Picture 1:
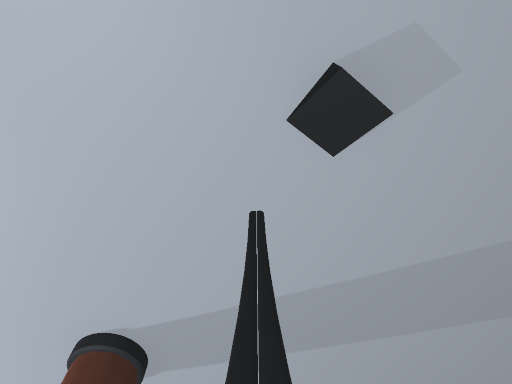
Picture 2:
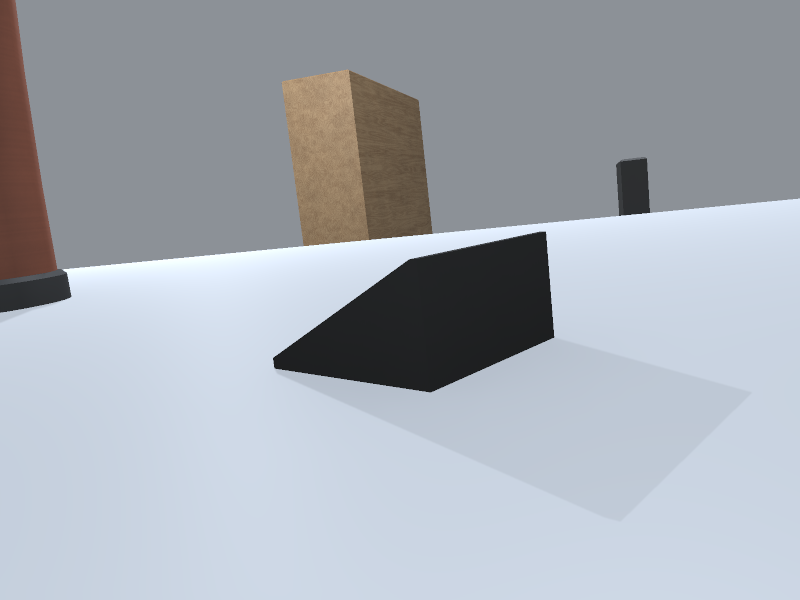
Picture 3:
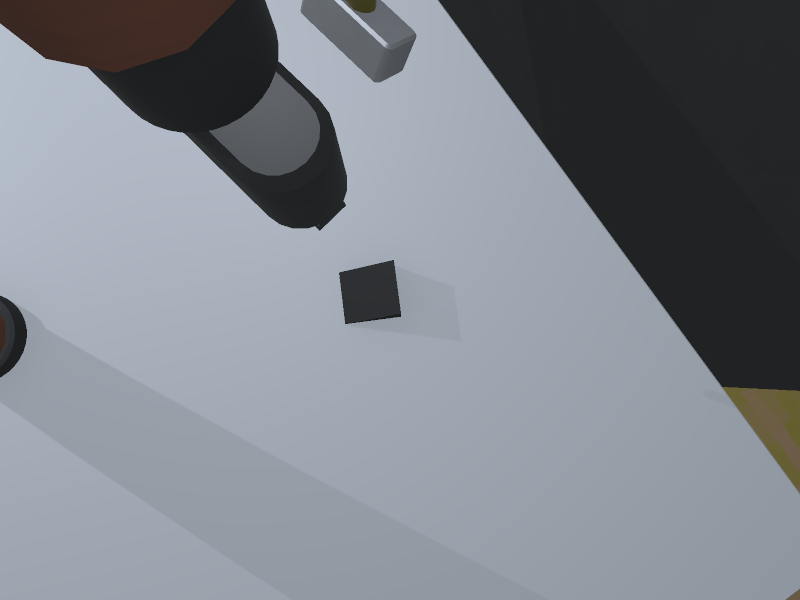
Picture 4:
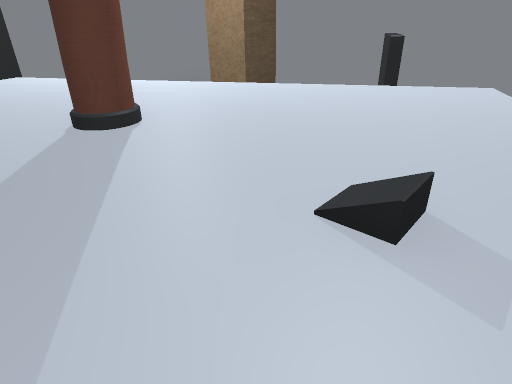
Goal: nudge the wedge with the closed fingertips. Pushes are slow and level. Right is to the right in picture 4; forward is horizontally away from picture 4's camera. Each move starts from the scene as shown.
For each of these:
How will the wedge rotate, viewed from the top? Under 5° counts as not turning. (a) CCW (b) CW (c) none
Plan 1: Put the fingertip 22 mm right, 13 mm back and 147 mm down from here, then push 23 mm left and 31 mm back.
a
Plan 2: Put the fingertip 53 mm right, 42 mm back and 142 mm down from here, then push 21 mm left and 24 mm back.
b
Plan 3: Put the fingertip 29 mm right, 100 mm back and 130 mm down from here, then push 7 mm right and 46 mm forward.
a
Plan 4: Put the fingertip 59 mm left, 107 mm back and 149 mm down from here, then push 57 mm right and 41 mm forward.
b
